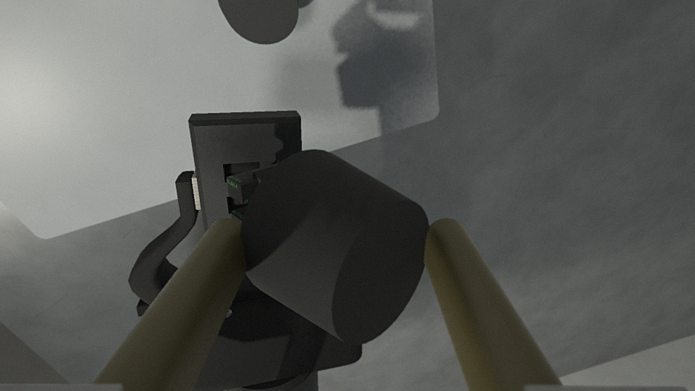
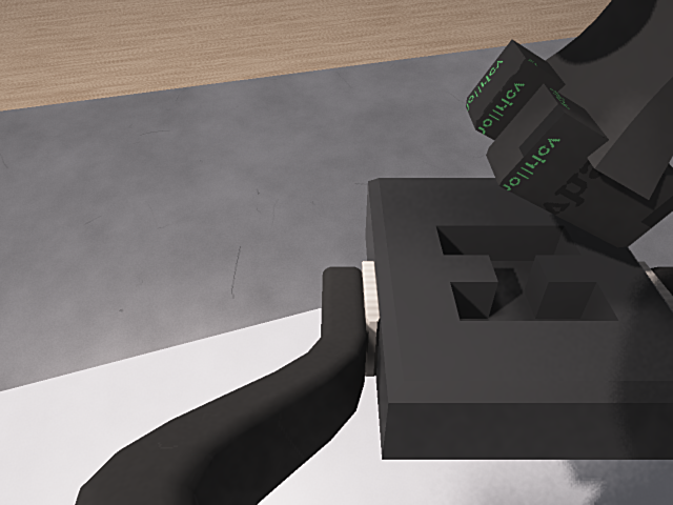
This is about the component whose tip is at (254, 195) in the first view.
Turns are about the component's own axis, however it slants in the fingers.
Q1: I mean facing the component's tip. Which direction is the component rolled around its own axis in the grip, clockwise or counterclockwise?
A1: Counterclockwise
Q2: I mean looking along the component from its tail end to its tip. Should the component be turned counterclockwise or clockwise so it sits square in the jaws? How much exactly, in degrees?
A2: 2.0° counterclockwise
